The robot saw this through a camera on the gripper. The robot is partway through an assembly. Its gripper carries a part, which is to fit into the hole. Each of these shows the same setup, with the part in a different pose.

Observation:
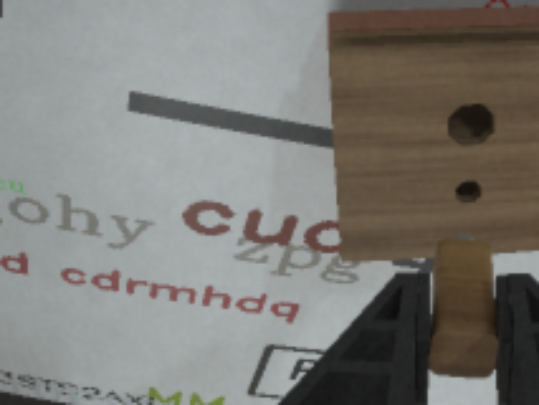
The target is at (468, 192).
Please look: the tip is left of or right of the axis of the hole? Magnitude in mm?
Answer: left, 3 mm
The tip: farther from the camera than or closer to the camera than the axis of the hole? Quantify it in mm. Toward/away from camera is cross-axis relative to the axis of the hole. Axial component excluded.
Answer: closer, 3 mm
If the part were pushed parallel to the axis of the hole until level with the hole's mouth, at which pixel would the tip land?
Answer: (449, 184)

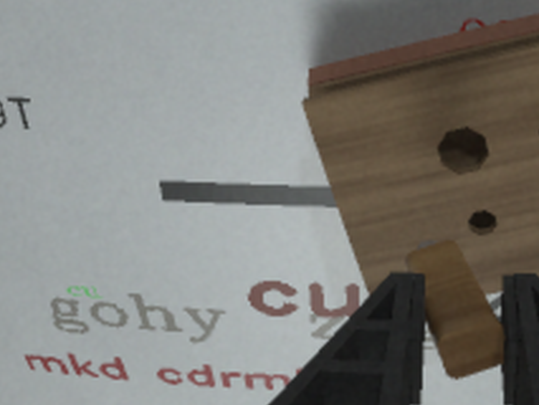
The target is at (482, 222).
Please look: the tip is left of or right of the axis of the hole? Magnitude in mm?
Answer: left, 9 mm
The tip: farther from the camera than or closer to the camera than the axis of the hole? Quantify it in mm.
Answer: 0 mm
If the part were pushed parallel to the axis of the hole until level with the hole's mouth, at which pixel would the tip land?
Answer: (428, 221)

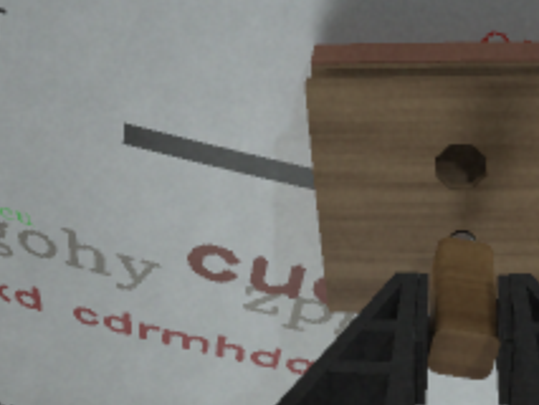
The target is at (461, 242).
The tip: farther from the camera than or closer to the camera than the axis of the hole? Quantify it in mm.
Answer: closer, 2 mm
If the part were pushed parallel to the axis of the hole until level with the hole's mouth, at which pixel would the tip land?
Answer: (461, 234)

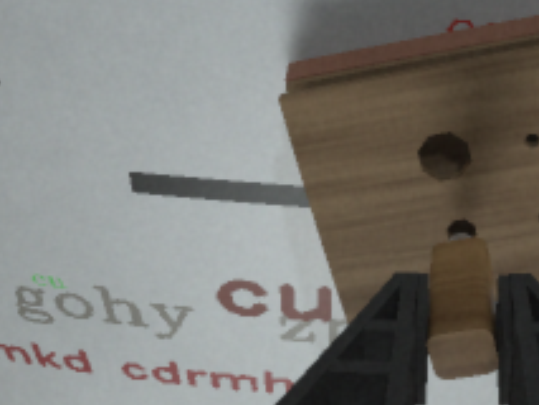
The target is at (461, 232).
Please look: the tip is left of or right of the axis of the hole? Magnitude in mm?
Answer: 0 mm
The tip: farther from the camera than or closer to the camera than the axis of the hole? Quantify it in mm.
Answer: 0 mm
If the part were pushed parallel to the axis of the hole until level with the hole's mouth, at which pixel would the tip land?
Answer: (461, 232)

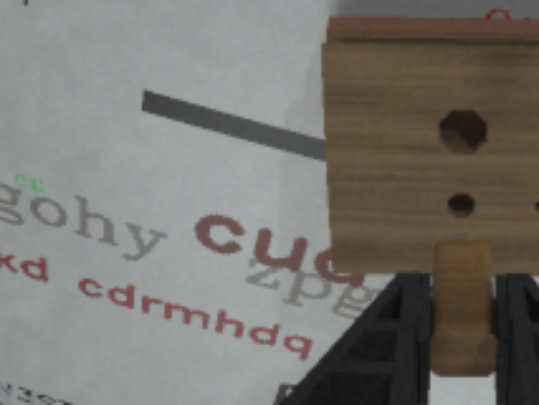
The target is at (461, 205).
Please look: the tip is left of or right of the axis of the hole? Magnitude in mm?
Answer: 0 mm
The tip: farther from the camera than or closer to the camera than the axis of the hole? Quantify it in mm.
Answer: 0 mm
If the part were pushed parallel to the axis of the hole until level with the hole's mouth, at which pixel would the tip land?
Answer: (461, 205)

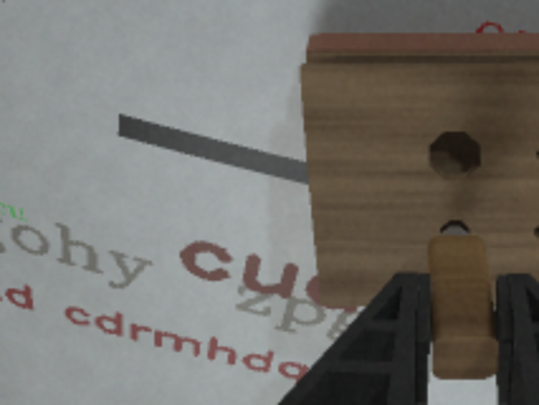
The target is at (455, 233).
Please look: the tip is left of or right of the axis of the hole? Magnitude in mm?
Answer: 0 mm
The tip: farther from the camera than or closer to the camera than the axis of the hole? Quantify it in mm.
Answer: closer, 1 mm
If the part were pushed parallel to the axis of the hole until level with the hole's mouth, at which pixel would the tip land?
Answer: (454, 227)

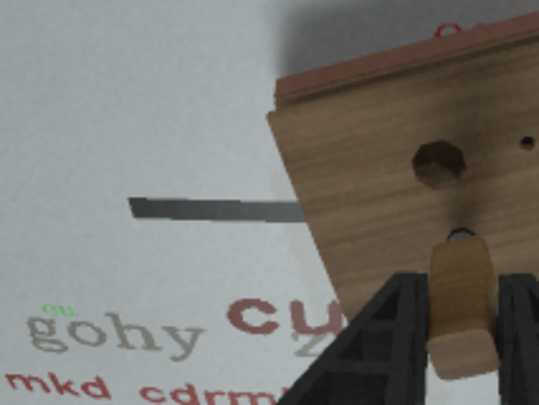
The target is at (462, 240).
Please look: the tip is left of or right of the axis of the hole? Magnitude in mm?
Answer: 0 mm
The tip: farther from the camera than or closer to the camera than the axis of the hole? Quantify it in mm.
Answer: 0 mm
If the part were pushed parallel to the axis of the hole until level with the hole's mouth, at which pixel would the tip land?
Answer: (462, 240)

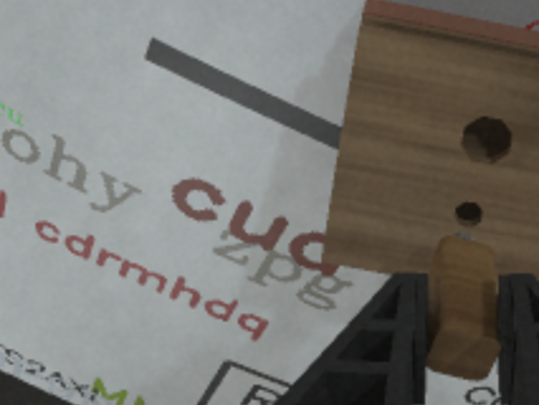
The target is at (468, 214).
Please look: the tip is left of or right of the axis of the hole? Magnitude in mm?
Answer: left, 1 mm
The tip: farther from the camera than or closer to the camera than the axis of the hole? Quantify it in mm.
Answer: farther, 1 mm
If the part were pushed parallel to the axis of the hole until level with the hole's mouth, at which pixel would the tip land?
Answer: (461, 217)
